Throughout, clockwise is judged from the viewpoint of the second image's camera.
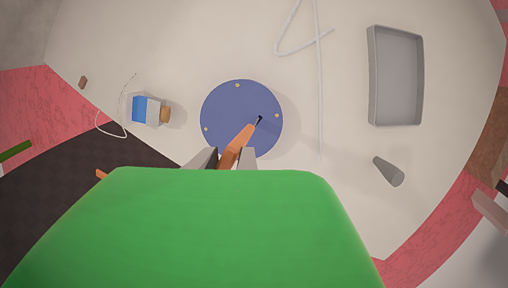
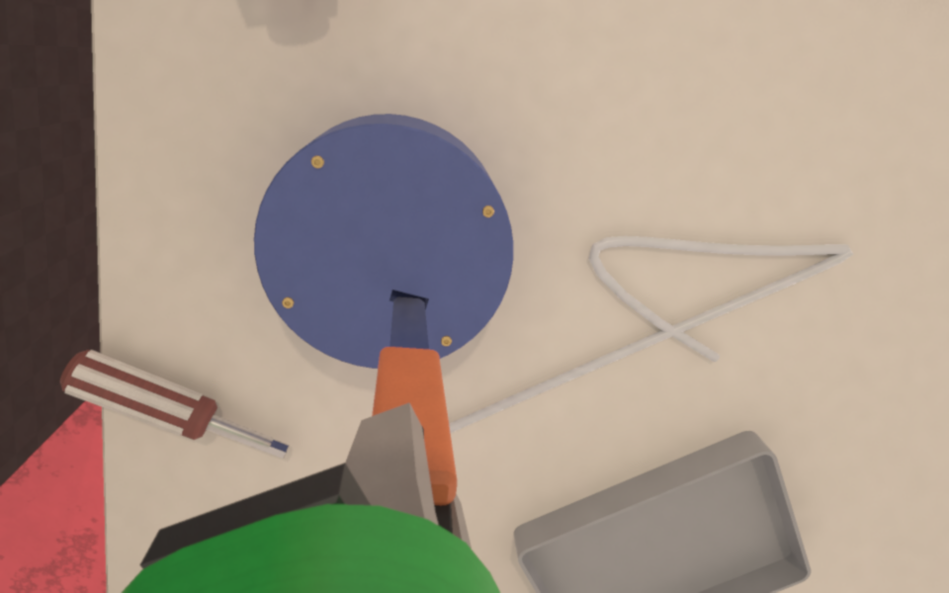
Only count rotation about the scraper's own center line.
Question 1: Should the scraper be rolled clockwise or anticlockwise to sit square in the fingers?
anticlockwise
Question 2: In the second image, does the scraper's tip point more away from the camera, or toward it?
away
